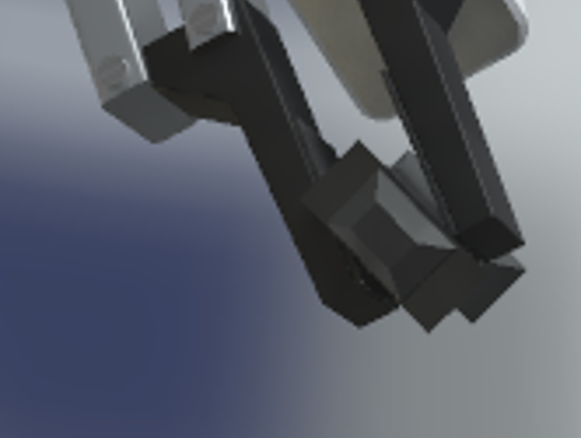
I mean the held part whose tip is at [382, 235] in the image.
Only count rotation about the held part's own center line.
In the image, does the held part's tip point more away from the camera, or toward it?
toward

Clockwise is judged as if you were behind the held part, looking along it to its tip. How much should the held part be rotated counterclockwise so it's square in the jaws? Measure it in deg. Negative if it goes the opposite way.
18

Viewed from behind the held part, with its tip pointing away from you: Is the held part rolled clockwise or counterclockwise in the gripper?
clockwise
